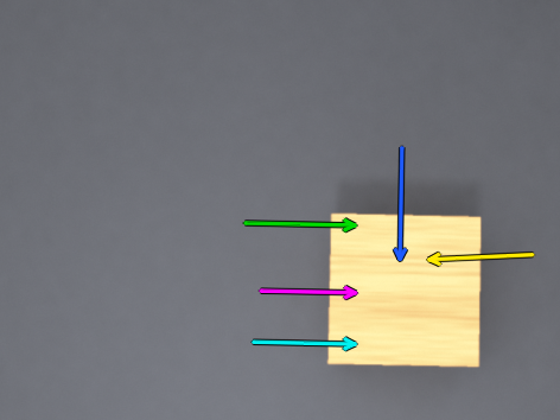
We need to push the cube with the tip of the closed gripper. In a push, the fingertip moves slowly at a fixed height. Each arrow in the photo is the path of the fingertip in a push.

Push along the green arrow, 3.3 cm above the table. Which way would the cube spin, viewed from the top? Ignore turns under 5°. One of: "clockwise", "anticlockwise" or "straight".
clockwise
